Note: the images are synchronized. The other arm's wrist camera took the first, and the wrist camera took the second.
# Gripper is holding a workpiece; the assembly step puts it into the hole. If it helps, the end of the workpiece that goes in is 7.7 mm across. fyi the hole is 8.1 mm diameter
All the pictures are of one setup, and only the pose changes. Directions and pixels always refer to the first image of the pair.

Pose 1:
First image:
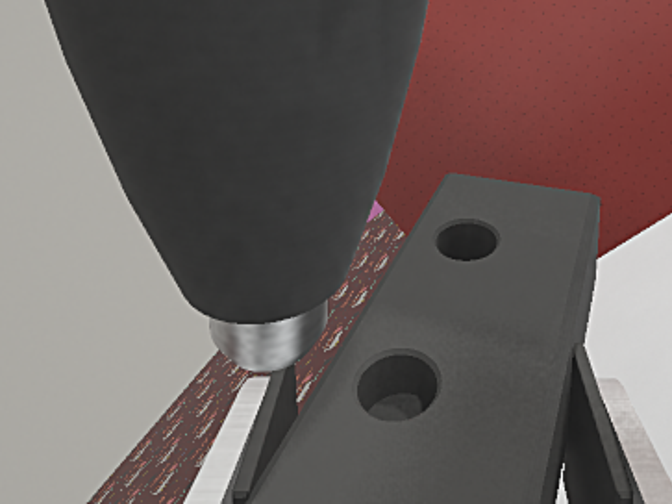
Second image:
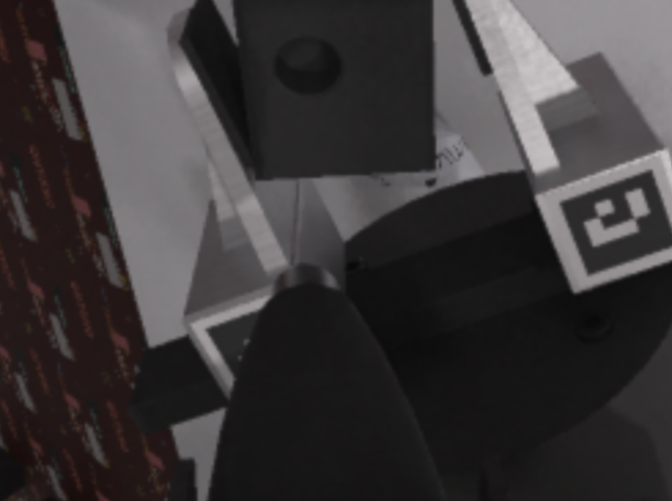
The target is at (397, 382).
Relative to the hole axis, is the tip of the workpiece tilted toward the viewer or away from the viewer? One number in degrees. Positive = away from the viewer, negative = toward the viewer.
1
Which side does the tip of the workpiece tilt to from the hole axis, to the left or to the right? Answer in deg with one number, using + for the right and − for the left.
-5
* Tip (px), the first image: (271, 334)

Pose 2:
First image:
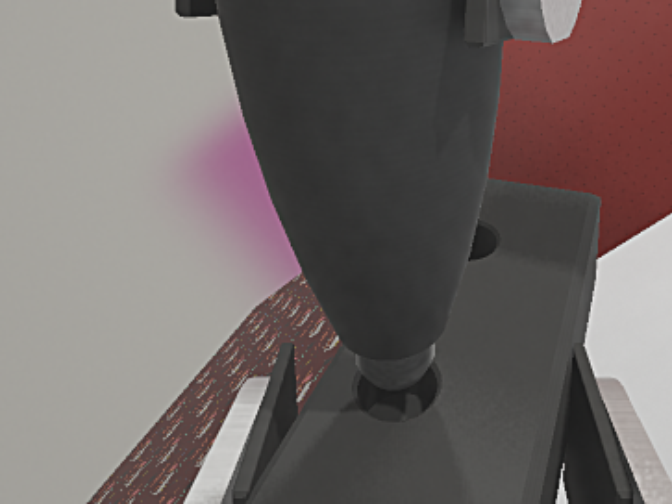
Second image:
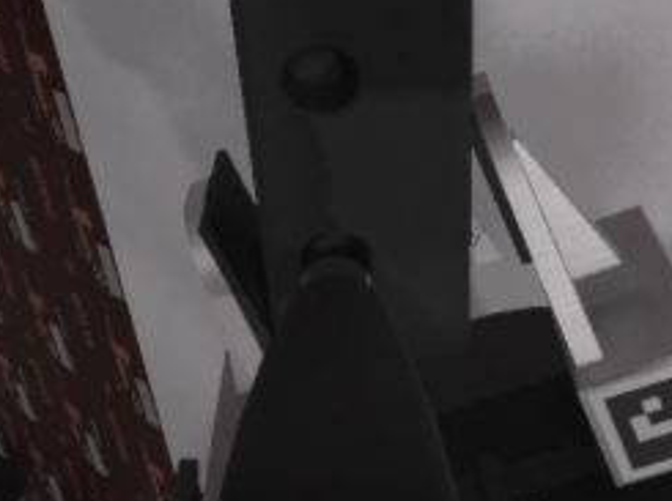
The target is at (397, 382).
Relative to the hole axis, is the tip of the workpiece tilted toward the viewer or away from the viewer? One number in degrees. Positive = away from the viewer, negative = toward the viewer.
0
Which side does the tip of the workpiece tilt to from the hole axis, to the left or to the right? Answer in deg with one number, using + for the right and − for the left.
0
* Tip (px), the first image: (395, 364)
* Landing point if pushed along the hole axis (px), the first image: (397, 382)
